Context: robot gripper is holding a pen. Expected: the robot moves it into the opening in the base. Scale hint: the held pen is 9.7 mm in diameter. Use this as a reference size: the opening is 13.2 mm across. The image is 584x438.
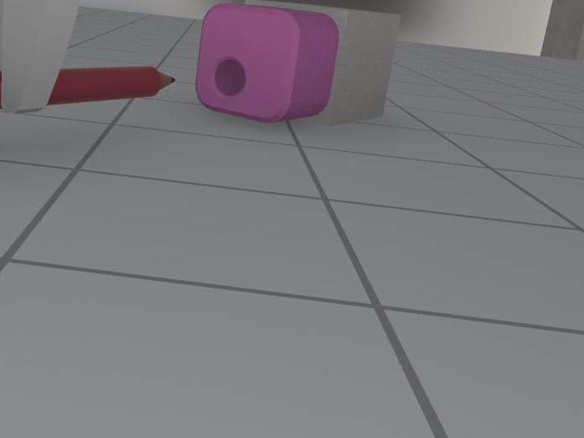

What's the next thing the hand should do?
It's lined up and straight, so push it straight in.
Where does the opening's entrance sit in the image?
(227,77)
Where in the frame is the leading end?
(174,79)
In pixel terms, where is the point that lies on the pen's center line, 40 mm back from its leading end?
(87,84)
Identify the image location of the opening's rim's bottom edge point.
(228,96)
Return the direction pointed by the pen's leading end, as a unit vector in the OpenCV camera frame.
[0.63, -0.13, 0.77]
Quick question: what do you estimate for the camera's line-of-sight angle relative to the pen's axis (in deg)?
38°
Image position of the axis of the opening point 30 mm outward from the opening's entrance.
(175,81)
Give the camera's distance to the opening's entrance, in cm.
26.2 cm
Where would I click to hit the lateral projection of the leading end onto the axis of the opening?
(177,81)
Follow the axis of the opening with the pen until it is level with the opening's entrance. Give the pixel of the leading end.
(224,76)
